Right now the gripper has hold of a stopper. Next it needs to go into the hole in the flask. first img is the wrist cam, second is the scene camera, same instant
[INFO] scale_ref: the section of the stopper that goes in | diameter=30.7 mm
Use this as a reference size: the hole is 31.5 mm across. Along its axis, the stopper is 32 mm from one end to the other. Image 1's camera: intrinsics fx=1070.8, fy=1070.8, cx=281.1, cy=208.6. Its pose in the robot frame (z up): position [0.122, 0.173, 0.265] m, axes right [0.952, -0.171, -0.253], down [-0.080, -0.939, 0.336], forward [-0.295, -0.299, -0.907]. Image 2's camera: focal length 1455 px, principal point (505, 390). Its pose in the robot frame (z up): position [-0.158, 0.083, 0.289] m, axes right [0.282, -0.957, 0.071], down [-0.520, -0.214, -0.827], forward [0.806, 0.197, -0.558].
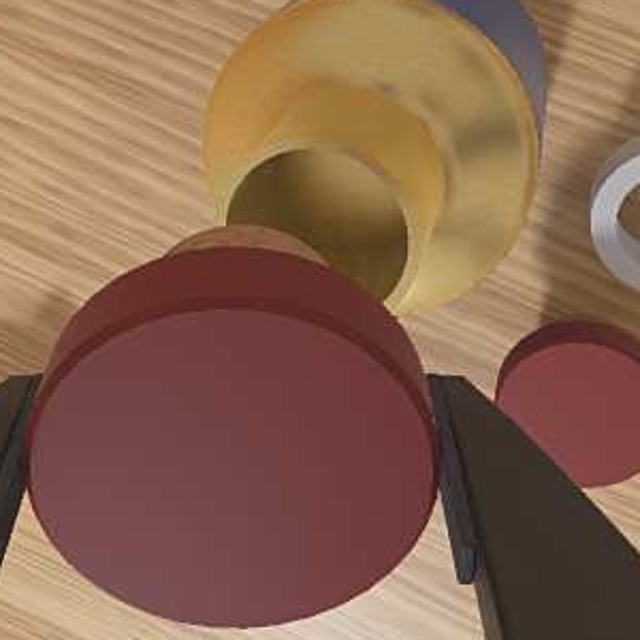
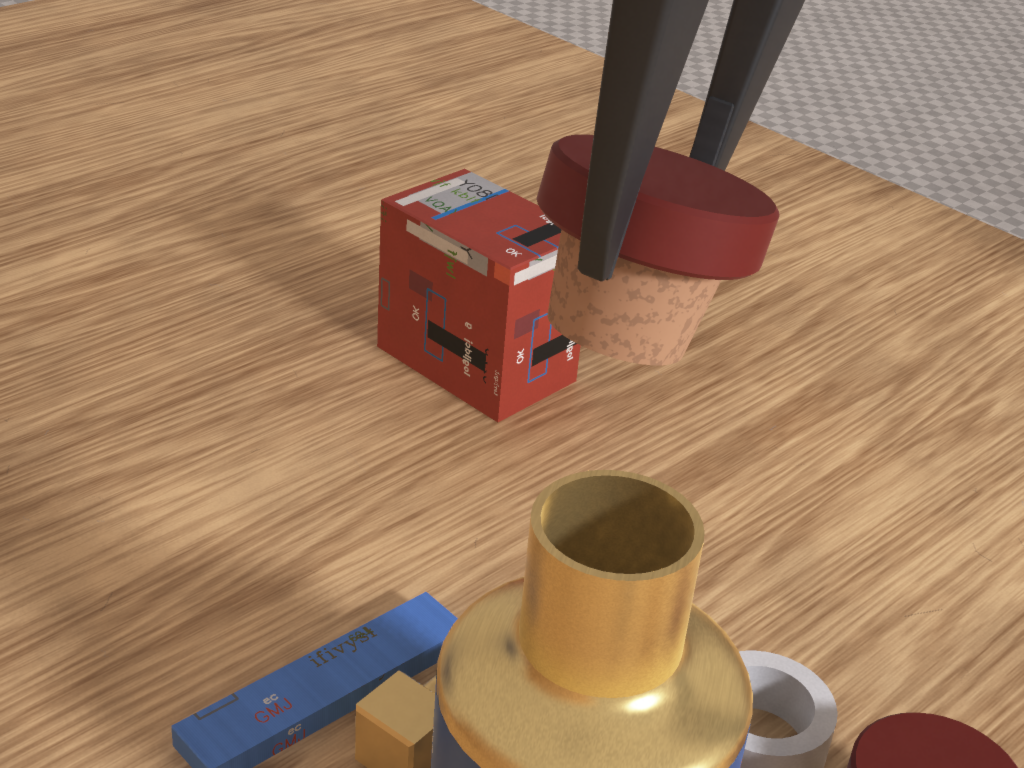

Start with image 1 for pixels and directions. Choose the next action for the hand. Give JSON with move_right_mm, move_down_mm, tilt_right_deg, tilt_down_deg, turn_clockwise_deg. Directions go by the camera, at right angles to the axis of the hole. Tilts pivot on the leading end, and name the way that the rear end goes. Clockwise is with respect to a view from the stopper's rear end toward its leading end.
{"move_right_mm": -0.2, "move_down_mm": 5.9, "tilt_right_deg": -15, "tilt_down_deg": -5, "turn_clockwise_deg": 0}
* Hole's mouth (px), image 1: (315, 238)
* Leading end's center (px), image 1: (242, 317)
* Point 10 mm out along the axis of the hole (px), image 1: (301, 261)
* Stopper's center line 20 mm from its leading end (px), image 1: (236, 411)
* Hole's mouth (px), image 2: (617, 522)
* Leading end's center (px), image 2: (615, 333)
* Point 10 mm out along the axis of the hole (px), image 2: (623, 483)
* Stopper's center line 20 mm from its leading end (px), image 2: (647, 235)
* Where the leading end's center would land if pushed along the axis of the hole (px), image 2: (591, 512)
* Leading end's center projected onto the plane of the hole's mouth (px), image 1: (317, 205)

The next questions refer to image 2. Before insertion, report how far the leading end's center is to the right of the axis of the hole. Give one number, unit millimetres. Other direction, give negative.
-5.5

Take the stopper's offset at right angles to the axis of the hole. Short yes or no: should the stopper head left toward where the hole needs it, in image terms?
No
